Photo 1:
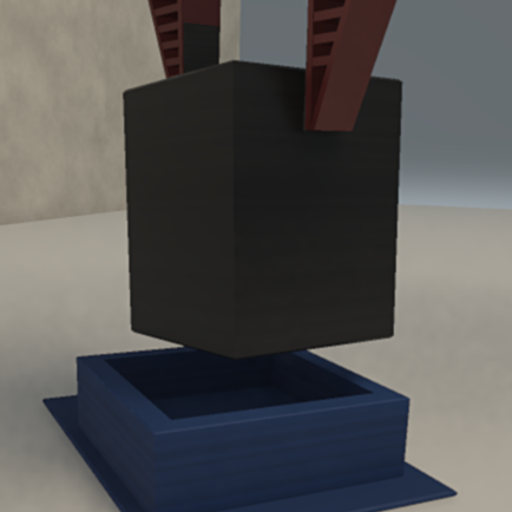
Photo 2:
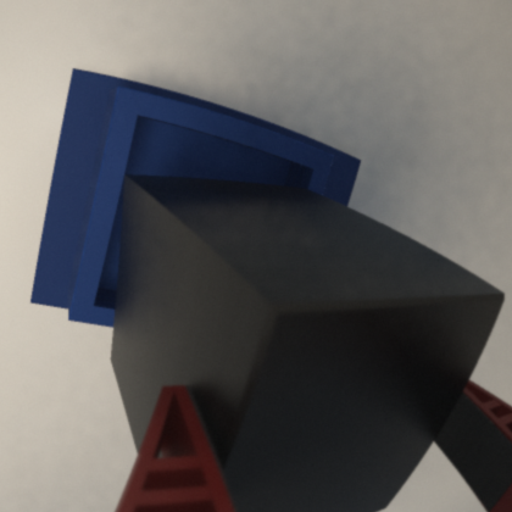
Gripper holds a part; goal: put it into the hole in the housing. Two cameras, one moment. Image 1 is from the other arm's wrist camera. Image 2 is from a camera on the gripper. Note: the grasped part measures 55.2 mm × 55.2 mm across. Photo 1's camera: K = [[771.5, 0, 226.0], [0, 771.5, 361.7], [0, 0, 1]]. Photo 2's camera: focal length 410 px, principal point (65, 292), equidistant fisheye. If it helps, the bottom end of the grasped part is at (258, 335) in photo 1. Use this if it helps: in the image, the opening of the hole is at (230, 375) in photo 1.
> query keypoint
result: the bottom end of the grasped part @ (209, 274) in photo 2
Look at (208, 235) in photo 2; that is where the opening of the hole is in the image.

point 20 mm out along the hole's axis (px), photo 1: (232, 308)
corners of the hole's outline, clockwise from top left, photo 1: (103, 359), (272, 343), (374, 393), (171, 420)
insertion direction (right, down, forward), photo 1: [-0.02, 0.96, 0.27]
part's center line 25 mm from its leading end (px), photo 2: (248, 316)
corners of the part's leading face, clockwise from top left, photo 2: (126, 176), (302, 190), (265, 346), (112, 356)
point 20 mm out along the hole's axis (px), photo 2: (232, 258)
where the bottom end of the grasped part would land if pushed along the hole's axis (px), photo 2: (198, 259)
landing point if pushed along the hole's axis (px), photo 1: (256, 373)

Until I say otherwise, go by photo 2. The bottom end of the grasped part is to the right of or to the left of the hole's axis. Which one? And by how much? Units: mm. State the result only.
2.4 mm left

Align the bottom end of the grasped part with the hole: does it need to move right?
yes

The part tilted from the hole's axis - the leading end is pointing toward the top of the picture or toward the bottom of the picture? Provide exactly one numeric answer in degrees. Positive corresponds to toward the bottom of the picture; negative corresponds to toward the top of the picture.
-1

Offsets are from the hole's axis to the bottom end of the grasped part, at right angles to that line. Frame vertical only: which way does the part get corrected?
Toward the top

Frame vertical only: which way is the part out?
Toward the bottom

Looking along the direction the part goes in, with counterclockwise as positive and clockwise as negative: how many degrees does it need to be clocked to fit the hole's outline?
-10°

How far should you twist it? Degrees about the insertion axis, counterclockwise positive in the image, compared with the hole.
-10

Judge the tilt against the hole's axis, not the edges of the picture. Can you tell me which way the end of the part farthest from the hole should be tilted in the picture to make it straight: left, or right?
Left
